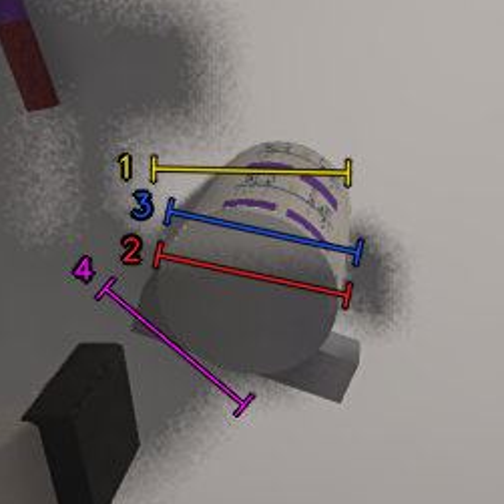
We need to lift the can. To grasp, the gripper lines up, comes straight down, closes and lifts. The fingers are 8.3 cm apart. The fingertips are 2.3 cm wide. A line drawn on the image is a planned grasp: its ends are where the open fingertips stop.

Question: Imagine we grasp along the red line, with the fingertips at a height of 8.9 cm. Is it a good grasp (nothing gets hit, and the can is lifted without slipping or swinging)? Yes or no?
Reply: Yes
